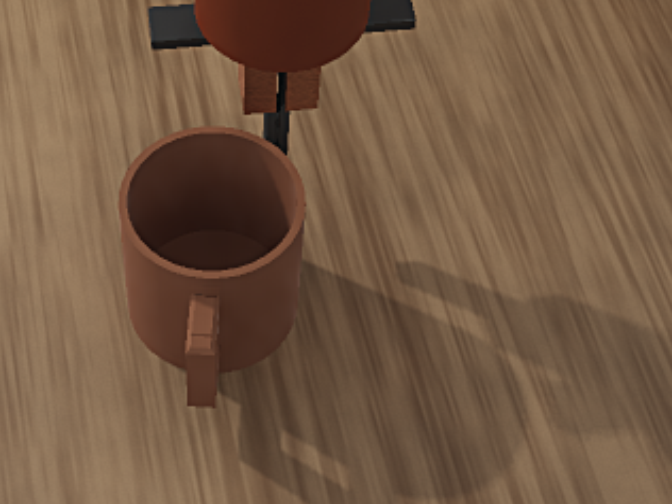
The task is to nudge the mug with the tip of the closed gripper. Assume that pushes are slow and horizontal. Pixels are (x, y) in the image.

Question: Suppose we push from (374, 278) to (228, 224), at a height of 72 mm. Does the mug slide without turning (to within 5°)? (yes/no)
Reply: yes
